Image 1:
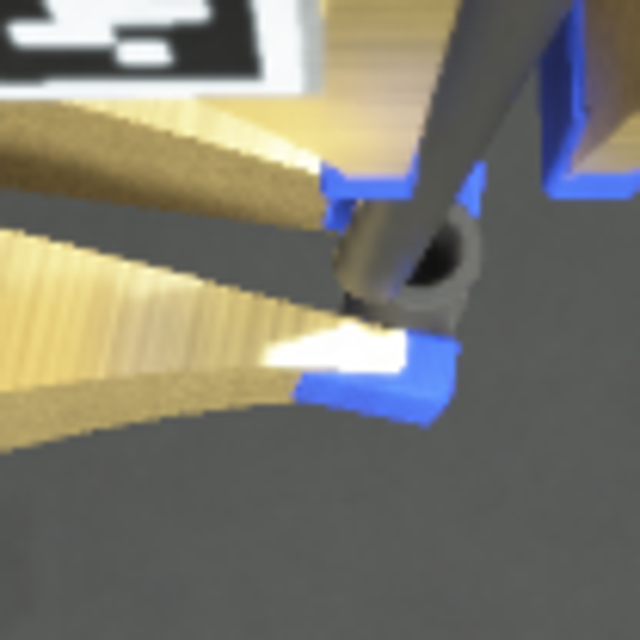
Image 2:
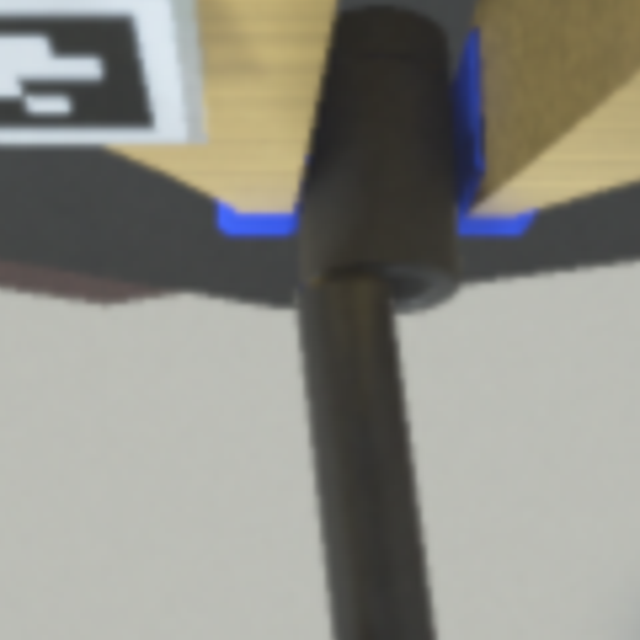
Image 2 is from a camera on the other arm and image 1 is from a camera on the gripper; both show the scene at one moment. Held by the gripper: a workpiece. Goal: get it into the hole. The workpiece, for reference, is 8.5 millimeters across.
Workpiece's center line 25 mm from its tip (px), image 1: [423, 165]
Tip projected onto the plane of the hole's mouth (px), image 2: [341, 273]
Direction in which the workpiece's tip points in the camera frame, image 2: [-0.10, -0.97, 0.22]
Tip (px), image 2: [341, 280]
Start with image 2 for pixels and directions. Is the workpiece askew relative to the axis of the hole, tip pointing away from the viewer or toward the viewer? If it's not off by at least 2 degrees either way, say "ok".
Toward
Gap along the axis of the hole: 0.7 mm
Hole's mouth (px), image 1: [419, 245]
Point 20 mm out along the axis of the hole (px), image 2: [387, 512]
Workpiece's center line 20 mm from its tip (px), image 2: [369, 511]
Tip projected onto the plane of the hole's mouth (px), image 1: [369, 270]
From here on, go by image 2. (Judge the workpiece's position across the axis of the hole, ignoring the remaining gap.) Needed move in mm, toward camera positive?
-5.4 mm
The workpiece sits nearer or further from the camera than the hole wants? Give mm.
Nearer, 5.4 mm.
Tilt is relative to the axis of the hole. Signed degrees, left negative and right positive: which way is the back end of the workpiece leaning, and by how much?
+6°
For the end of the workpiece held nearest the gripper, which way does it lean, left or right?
right
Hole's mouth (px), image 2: [380, 292]
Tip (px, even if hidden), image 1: [369, 268]
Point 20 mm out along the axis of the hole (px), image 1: [441, 178]
